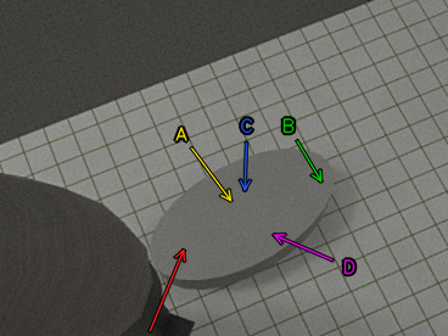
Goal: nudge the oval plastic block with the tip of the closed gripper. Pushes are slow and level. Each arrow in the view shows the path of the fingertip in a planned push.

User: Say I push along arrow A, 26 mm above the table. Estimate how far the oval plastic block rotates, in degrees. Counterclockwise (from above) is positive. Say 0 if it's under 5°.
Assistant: 0
